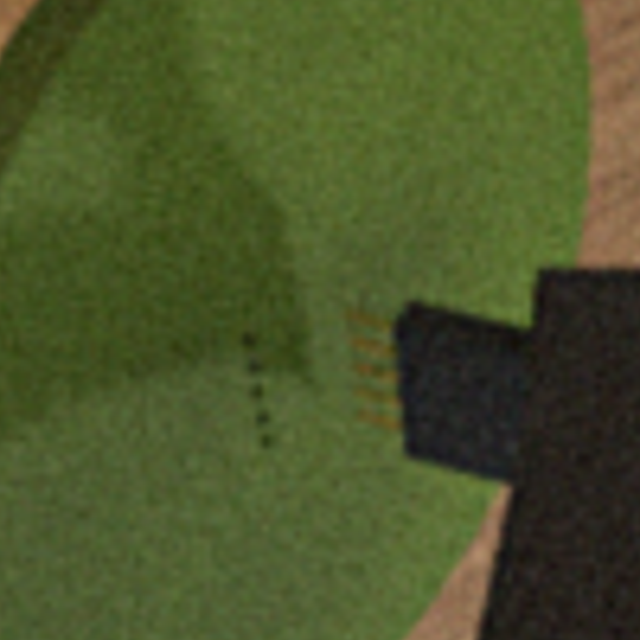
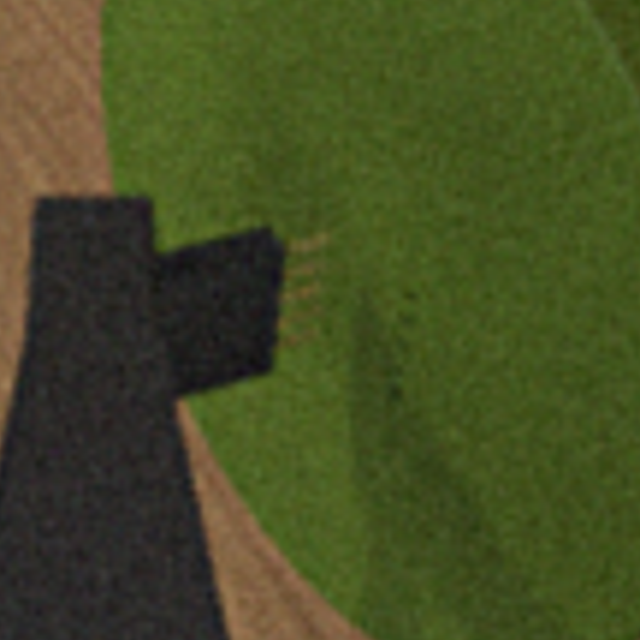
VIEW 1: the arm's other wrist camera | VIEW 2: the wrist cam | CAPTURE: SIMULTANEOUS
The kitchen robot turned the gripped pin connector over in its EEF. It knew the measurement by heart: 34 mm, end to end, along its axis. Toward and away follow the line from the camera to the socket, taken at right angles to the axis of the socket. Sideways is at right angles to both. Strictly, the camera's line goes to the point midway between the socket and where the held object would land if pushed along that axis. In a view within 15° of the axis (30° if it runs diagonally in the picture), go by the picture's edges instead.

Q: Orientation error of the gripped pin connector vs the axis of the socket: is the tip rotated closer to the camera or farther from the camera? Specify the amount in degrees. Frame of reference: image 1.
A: Closer, 6°
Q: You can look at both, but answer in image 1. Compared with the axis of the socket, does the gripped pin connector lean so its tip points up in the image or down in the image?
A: Down
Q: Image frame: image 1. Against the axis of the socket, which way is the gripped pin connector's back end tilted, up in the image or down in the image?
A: Up
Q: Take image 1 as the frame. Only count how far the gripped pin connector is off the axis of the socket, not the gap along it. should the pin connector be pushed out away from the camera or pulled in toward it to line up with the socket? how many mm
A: pulled in toward the camera, 9 mm
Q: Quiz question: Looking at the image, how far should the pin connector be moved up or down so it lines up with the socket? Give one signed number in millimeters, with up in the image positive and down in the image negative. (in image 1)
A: -6 mm
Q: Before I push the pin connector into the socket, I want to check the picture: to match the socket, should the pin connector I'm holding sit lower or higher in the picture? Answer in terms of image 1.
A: lower
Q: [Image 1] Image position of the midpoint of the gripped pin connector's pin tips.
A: (353, 366)
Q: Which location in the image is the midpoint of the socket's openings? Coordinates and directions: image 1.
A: (259, 391)
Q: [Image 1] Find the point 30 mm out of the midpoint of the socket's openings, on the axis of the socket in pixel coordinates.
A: (512, 500)
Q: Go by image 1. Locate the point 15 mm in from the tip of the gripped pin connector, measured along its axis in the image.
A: (483, 400)
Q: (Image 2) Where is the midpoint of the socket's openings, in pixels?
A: (402, 346)
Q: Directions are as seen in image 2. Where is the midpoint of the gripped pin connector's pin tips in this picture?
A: (321, 287)
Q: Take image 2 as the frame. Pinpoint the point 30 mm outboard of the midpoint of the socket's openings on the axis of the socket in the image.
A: (171, 449)
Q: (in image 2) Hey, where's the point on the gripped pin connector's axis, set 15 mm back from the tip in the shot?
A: (200, 320)
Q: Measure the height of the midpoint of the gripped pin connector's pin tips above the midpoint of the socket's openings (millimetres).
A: 4 mm
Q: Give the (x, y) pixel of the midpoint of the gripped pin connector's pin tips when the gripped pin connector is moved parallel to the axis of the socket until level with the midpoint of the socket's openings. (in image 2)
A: (347, 276)
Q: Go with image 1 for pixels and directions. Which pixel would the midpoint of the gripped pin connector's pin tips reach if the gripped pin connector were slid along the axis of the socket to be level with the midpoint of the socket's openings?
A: (325, 354)
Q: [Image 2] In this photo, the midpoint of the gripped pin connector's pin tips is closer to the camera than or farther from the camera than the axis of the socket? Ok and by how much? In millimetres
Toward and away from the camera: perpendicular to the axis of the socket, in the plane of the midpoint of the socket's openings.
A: Farther, 5 mm
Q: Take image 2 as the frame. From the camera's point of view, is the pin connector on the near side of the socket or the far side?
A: The far side.
